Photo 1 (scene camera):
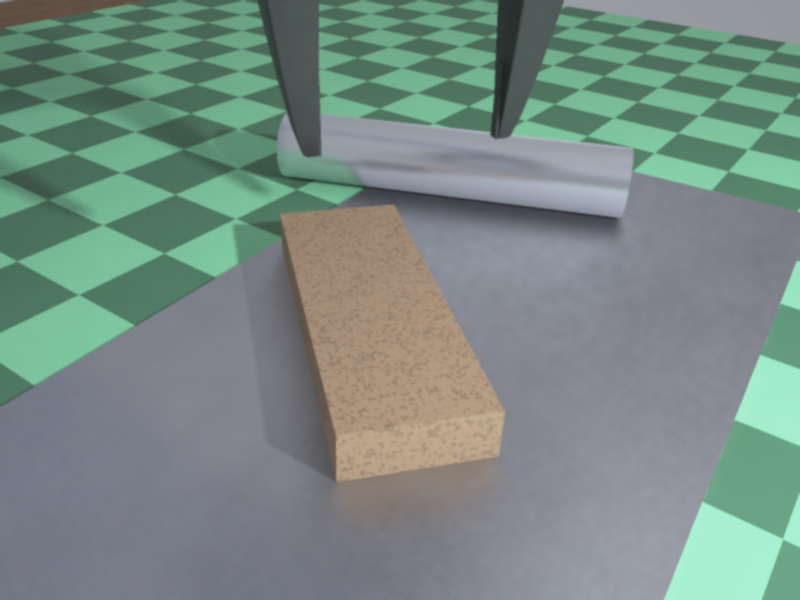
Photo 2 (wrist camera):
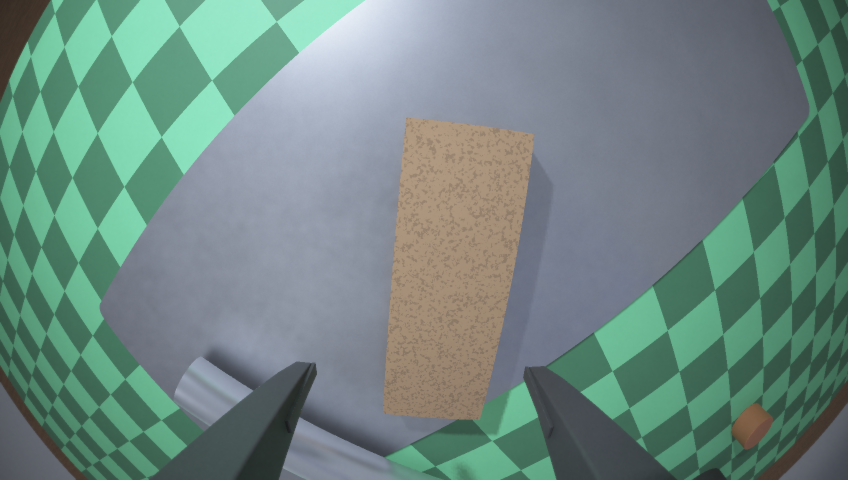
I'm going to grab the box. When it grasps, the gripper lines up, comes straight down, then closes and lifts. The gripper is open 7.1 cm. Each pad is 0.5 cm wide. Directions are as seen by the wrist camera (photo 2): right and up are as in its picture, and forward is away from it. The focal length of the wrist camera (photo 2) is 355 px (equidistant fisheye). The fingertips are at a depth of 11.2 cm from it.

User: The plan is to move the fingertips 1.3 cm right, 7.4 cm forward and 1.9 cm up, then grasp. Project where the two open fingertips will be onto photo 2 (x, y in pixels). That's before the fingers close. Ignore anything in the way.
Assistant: [378, 287] and [510, 288]

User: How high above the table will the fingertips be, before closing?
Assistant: 1.2 cm

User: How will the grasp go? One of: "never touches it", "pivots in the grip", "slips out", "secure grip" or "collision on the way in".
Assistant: secure grip

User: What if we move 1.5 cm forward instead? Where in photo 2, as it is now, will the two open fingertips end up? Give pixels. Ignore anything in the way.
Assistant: [328, 354] and [513, 357]

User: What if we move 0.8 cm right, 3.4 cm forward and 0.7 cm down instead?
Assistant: [357, 357] and [519, 358]
